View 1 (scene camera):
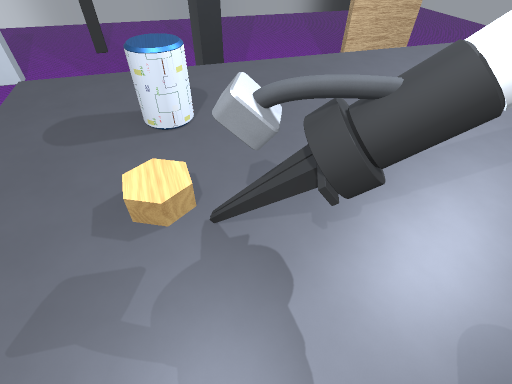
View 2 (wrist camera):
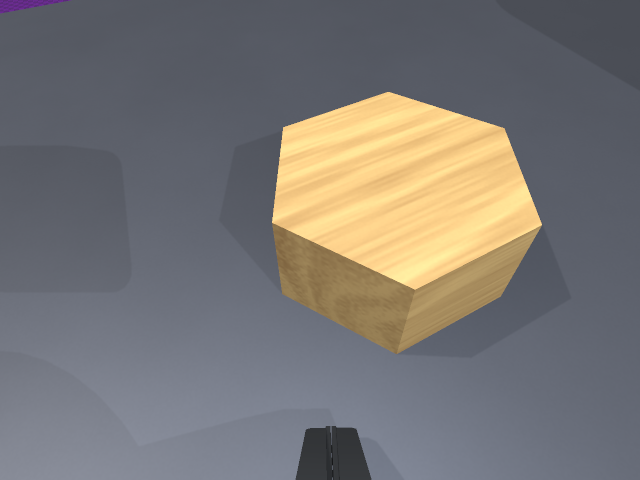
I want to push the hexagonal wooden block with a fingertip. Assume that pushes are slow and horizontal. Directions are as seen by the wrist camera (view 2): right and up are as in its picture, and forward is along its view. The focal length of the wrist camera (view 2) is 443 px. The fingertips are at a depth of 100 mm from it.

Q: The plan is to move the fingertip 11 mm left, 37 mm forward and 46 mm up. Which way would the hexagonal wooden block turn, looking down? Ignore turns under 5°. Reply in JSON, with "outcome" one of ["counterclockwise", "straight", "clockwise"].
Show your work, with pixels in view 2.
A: The push goes from [331, 437] to [291, 236].
In view 2, it goes mostly up.
The center of mass is at [392, 212]. Projected to the push's height, it's at [387, 236].
The push's line passes left of the center of mass.
Pushing up, left of the center of mass, turns it clockwise.
Answer: {"outcome": "clockwise"}
